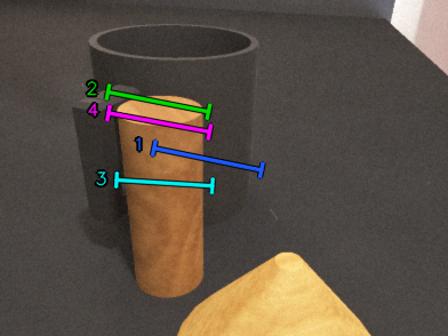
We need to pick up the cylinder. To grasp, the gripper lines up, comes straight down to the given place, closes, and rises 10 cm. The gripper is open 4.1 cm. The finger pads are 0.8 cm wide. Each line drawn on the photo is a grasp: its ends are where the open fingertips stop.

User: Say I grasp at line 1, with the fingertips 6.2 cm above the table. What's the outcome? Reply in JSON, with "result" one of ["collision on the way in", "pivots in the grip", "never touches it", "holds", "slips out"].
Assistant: {"result": "collision on the way in"}
